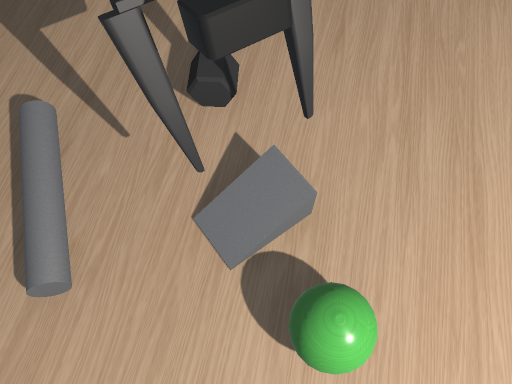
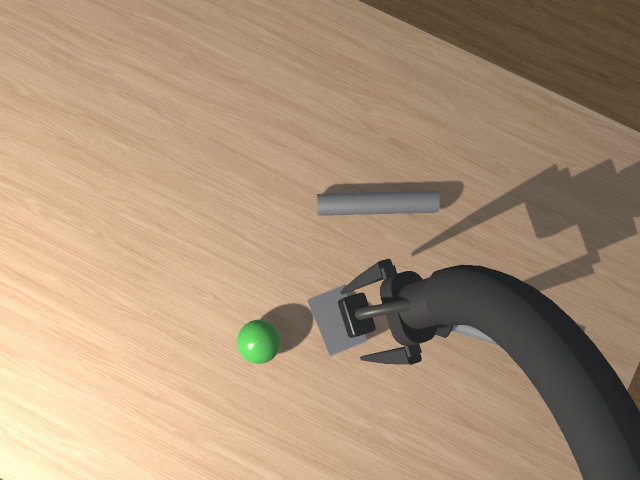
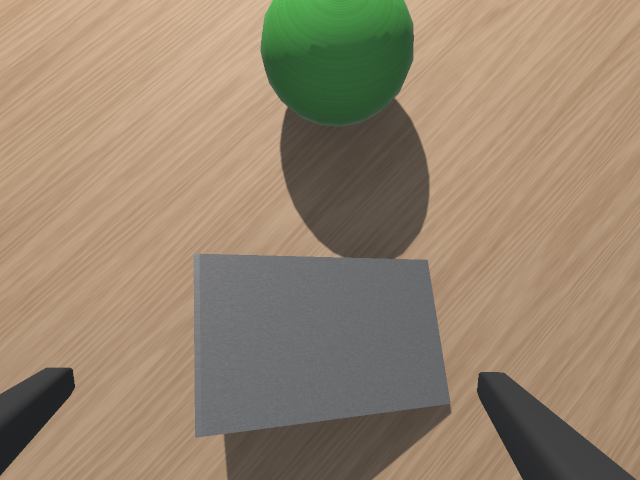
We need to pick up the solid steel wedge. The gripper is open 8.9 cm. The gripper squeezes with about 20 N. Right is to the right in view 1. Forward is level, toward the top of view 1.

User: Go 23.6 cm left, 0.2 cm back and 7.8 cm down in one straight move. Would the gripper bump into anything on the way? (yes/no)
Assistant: yes
